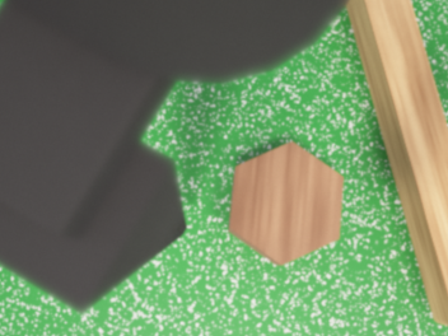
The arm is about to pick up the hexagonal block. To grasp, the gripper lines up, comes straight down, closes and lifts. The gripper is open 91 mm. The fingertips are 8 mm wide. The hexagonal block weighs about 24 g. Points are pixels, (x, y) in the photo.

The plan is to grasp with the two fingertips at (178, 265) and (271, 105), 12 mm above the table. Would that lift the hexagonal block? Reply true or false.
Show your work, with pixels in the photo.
Way in: clear.
The fingers overlap it by 6 mm from their tips.
They only catch its edge, so the first finger pushes it aside.
Answer: false
